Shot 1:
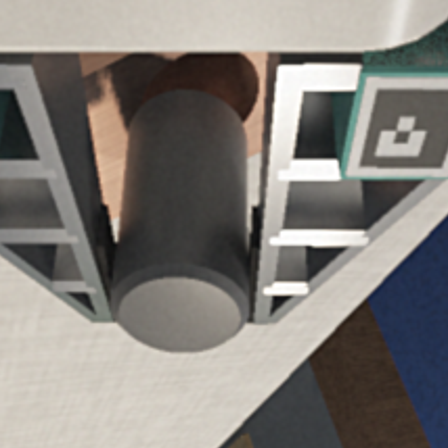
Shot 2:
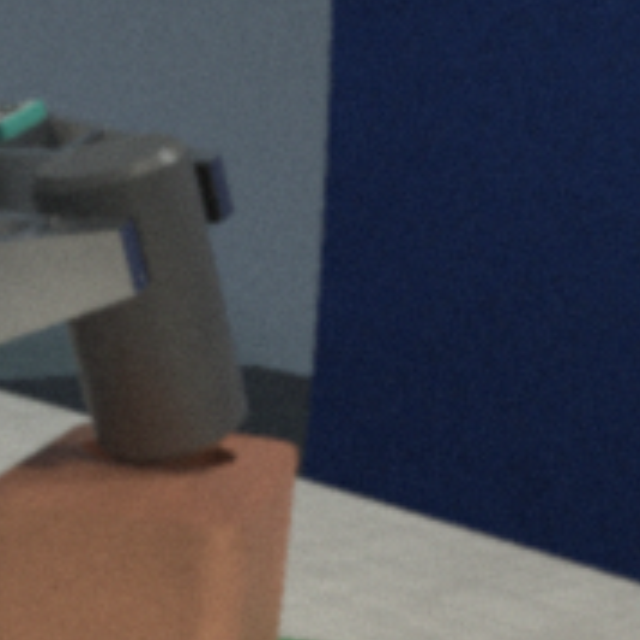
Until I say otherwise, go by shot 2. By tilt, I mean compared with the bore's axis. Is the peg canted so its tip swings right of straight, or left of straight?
Right

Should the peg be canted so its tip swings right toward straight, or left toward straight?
Left

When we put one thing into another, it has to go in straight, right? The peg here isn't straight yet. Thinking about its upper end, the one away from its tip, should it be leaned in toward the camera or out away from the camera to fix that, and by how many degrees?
Out away from the camera, 13 degrees.

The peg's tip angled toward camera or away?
away

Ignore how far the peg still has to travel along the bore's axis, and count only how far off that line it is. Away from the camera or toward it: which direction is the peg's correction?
Away from the camera.

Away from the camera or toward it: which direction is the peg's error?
Toward the camera.

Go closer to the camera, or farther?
Farther.

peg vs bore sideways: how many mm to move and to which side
2.3 mm, left

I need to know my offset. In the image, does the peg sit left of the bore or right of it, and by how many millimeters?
Right of it, 2.3 mm
